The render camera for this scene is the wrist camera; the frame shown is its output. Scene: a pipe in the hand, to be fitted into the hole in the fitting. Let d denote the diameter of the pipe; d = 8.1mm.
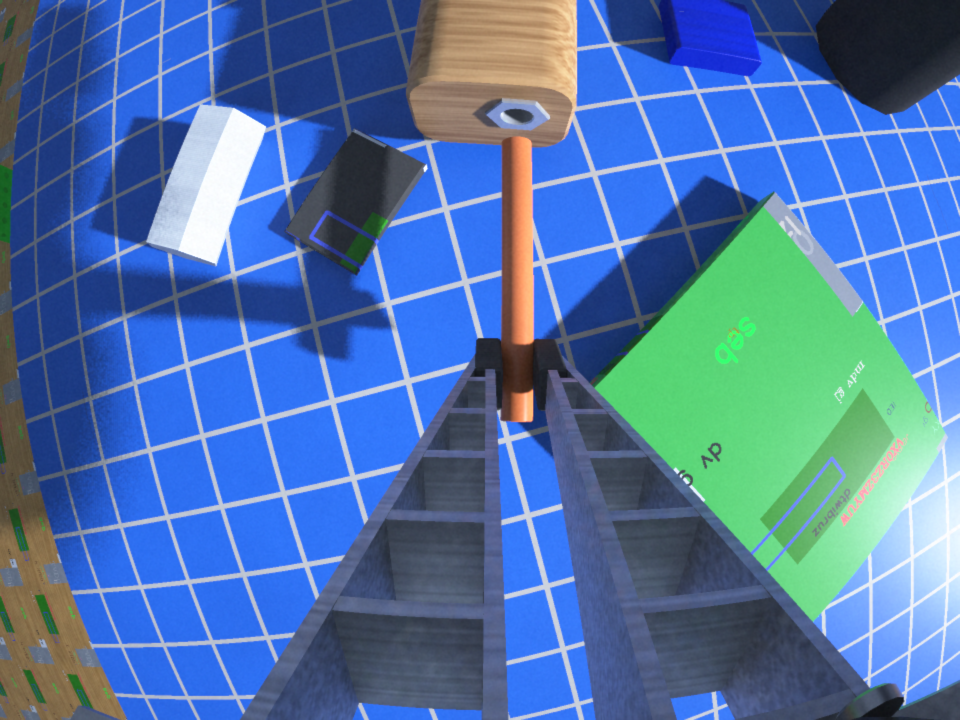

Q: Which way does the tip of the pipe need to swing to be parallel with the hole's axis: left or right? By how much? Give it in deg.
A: Right, 4°
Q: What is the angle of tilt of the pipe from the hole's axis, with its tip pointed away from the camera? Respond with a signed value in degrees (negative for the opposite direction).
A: 1
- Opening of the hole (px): (517, 117)
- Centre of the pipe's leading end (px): (516, 143)
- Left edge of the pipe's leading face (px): (501, 143)
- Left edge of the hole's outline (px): (501, 116)
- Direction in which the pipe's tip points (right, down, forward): [0.01, -1.00, 0.06]
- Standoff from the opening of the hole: 8 mm
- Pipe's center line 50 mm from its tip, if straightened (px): (504, 323)
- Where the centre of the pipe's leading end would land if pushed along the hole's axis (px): (517, 118)
